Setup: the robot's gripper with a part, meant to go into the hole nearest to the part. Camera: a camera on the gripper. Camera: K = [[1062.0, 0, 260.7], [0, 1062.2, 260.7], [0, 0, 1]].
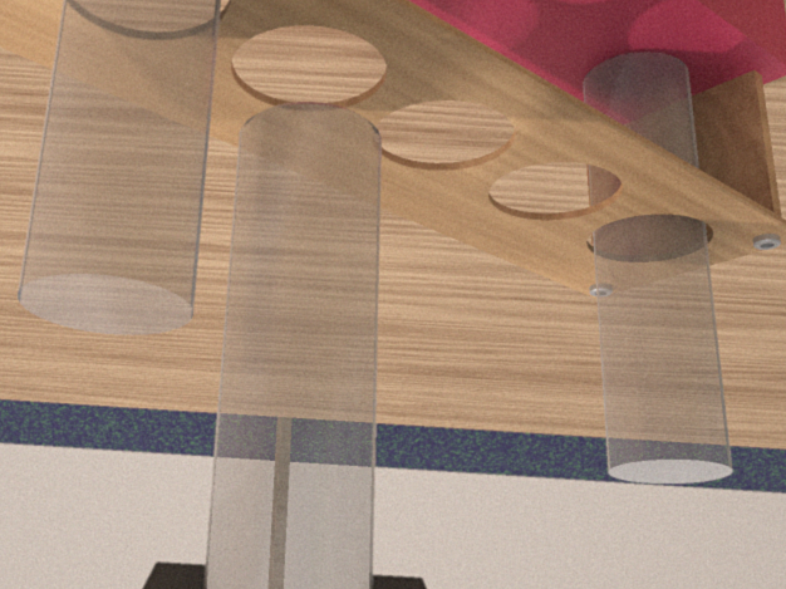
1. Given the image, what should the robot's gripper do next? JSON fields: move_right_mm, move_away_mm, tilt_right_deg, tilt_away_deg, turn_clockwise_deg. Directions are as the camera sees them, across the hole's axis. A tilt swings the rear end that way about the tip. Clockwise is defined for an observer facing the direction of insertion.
{"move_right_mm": -0.7, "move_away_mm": 0.0, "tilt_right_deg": 0, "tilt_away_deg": 0, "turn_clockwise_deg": 0}
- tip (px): [310, 135]
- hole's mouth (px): [308, 71]
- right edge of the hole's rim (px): [386, 74]
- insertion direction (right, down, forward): [0.06, -0.92, 0.38]
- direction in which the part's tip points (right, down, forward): [0.06, -0.92, 0.38]
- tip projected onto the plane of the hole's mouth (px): [313, 71]
